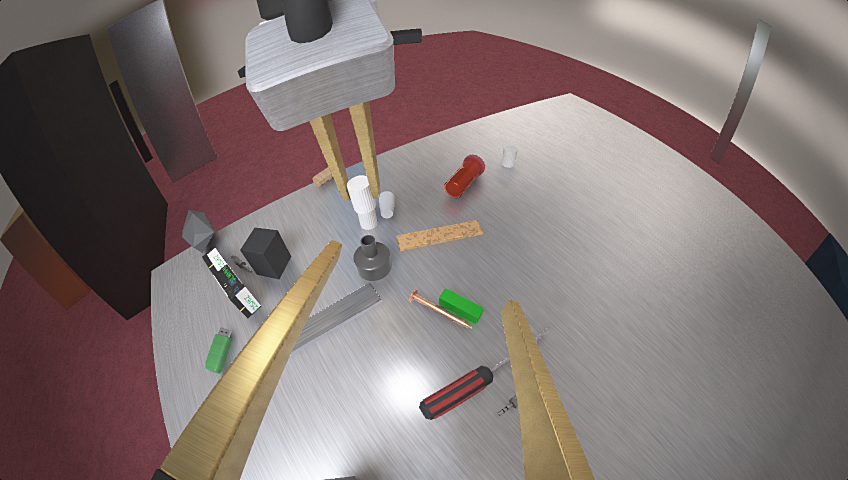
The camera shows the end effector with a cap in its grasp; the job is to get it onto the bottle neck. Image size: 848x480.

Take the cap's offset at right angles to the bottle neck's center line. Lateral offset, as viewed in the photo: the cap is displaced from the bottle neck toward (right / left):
Right
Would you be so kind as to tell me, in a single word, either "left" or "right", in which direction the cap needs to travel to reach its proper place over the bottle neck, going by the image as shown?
left
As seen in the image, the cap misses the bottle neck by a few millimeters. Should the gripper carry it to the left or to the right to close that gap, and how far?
To the left, 5 mm
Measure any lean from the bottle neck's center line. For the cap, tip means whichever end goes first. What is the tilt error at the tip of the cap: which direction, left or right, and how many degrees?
Right, 3°
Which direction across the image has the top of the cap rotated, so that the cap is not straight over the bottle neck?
Left
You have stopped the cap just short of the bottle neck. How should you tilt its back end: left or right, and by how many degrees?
Right, 3°
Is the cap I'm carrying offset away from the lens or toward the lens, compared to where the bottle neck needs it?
It's offset away from the lens.
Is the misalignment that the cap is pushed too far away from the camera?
Yes
